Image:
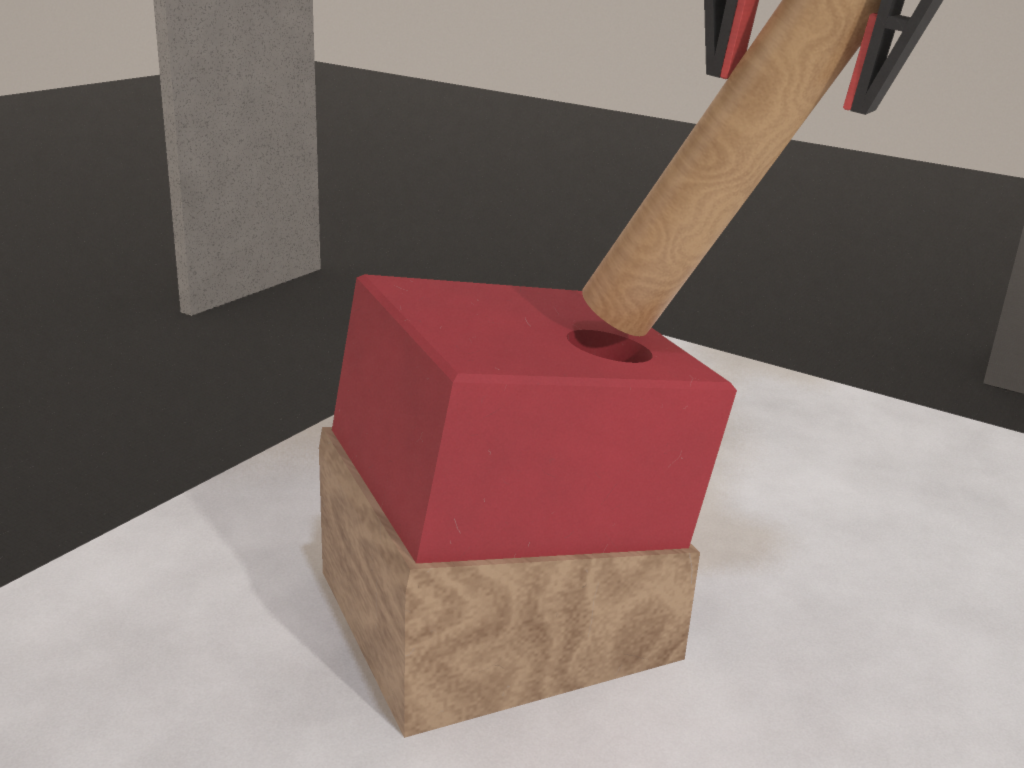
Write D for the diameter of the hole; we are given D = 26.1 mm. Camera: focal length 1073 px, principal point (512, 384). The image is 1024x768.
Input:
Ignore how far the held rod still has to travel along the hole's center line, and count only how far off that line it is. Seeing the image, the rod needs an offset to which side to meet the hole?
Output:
The right
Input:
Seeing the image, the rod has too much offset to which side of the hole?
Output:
The left
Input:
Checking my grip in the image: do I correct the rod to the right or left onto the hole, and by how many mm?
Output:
Right, 1.0 mm
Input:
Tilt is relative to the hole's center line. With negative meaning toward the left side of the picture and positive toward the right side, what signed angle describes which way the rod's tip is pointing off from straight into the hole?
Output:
-19.9°
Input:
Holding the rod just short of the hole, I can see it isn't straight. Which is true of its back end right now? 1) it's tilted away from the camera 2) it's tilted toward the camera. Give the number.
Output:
2
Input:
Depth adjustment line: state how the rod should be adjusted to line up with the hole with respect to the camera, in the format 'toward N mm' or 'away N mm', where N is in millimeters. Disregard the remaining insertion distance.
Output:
toward 7.1 mm
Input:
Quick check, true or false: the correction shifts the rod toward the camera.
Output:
True
